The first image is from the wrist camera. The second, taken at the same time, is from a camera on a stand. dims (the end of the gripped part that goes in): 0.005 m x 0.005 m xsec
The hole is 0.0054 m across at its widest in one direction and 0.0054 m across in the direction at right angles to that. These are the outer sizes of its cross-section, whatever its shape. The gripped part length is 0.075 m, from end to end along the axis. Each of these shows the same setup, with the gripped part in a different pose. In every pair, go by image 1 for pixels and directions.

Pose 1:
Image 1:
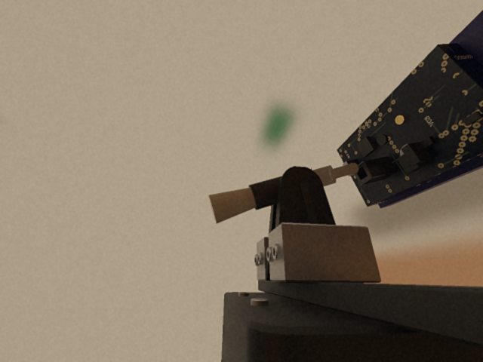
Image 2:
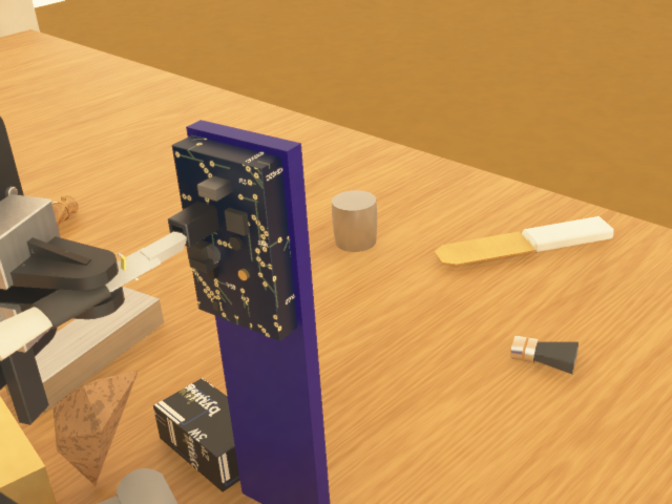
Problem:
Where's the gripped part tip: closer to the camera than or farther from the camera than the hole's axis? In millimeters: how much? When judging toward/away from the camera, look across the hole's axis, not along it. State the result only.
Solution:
farther, 1.1 mm
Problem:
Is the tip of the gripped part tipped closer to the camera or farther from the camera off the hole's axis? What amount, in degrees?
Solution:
farther, 2°
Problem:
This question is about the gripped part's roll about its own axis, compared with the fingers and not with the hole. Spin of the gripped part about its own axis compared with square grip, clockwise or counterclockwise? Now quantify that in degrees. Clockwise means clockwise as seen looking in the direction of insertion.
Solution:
clockwise, 19°
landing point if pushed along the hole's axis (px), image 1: (358, 166)

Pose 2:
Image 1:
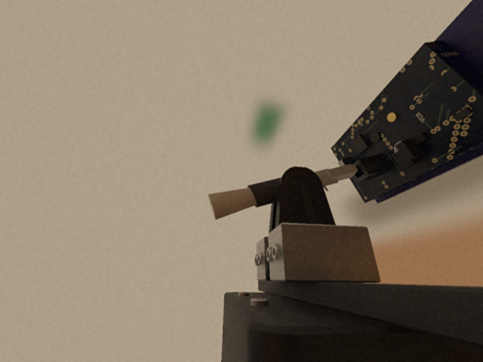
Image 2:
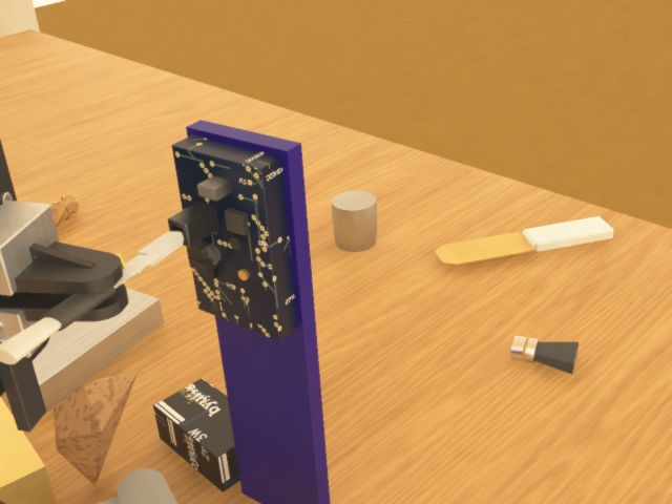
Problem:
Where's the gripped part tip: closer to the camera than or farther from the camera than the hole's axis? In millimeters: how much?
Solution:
farther, 0.5 mm
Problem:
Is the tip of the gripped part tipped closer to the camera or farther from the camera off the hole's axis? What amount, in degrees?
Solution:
farther, 2°
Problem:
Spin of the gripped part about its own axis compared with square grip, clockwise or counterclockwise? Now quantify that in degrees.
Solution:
counterclockwise, 12°
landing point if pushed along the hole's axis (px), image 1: (356, 169)

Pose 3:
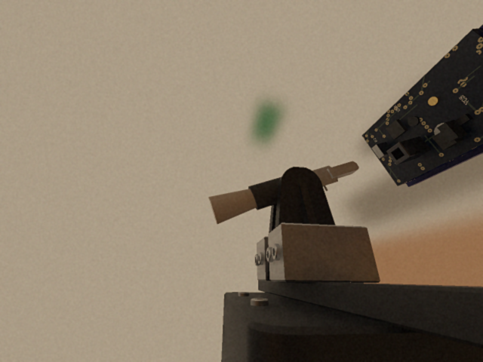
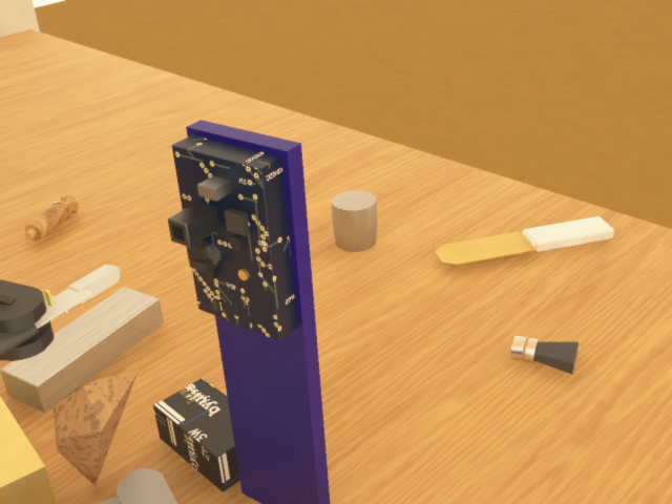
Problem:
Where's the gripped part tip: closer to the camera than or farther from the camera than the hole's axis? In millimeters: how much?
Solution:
0.0 mm
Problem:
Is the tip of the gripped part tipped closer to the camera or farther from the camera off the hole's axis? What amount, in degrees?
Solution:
0°
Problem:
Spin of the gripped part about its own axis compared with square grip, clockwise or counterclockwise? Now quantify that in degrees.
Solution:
0°
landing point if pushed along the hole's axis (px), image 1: (397, 153)

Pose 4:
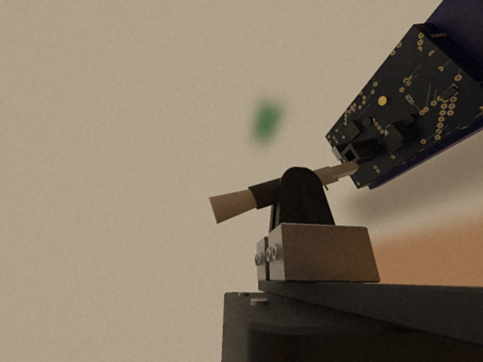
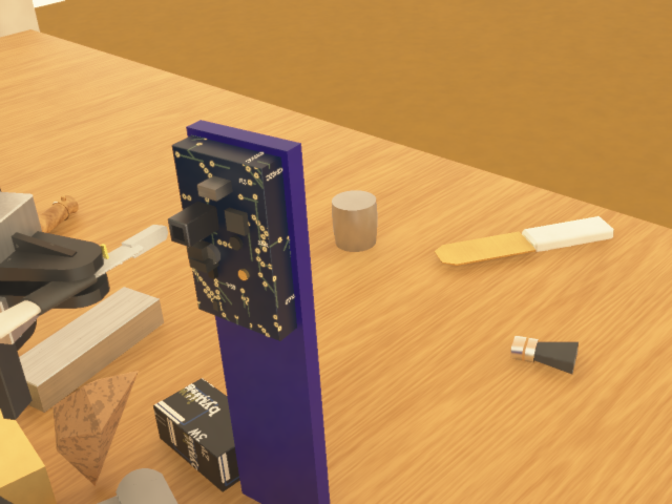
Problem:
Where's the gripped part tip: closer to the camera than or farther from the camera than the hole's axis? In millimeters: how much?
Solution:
closer, 2.0 mm
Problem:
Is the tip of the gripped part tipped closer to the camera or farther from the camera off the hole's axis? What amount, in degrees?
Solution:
0°
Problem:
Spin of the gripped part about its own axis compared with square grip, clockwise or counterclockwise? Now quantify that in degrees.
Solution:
counterclockwise, 6°
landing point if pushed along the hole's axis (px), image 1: (356, 166)

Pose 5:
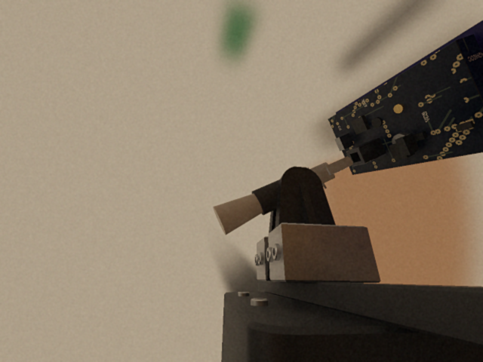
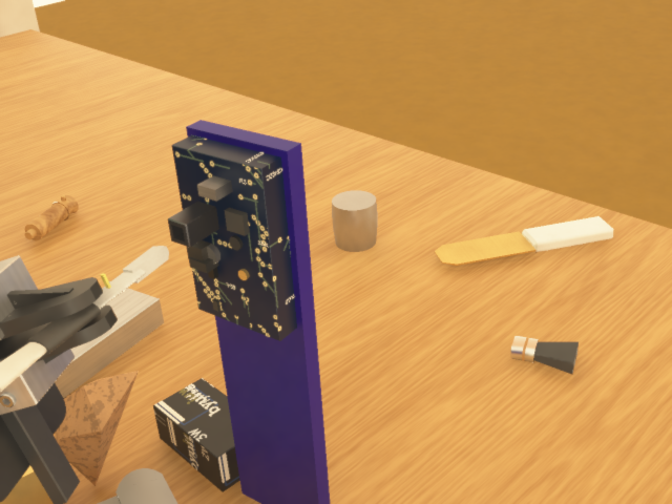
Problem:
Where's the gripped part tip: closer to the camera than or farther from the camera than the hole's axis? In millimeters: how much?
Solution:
closer, 2.9 mm
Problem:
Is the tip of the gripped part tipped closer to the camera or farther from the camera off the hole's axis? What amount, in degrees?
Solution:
farther, 5°
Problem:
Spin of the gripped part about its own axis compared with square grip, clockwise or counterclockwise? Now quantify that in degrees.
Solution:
clockwise, 8°
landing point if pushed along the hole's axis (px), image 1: (359, 156)

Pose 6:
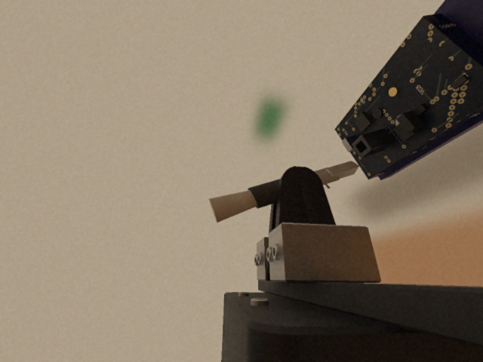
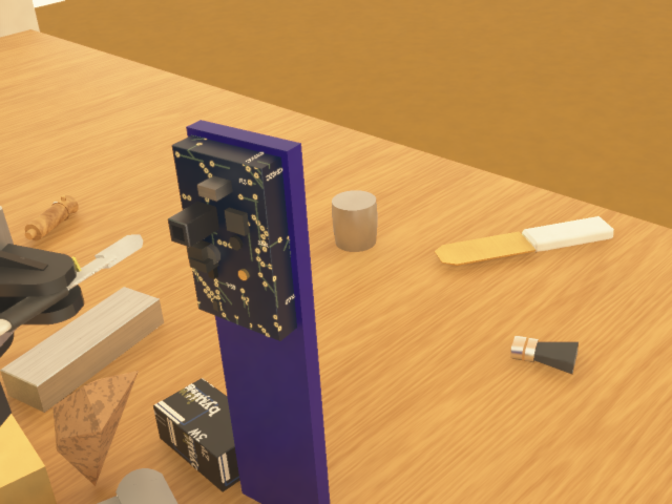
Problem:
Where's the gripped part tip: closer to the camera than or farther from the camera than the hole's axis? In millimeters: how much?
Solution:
closer, 2.8 mm
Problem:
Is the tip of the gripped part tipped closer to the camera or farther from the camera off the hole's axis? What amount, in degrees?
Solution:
farther, 1°
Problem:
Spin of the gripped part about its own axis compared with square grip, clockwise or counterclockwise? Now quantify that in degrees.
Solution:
counterclockwise, 19°
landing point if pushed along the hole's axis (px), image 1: (371, 161)
